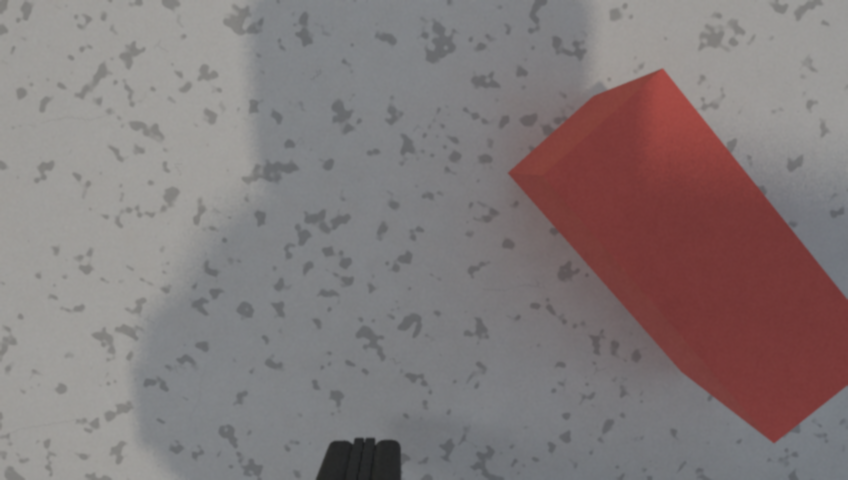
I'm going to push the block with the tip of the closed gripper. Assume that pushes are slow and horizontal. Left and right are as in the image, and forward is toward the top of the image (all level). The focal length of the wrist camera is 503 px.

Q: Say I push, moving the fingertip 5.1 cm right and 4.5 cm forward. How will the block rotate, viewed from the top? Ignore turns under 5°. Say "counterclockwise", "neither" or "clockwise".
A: clockwise
